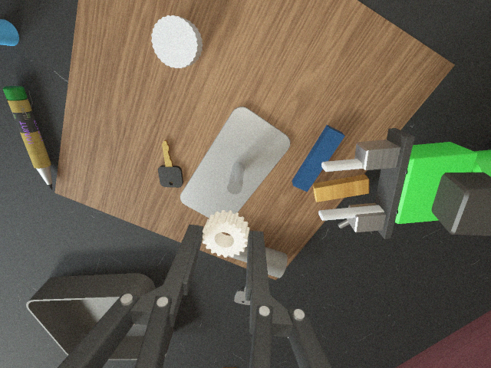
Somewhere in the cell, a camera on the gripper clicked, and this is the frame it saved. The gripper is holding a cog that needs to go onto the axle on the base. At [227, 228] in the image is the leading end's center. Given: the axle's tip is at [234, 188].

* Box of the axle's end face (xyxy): [227, 181, 241, 194]
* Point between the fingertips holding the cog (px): [225, 233]
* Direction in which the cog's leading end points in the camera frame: [0.13, -0.48, 0.87]
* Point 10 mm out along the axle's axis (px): [233, 194]
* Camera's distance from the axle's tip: 20.5 cm
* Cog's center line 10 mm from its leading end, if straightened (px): [225, 238]
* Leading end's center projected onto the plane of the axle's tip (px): [234, 193]
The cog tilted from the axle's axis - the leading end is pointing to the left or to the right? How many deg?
4° right
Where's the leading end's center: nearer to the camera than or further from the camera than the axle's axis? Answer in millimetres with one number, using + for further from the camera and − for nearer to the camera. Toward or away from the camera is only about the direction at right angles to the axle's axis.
5
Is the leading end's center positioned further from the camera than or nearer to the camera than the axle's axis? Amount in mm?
5 mm further
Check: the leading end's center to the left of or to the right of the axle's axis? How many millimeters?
1 mm right
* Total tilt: 4°
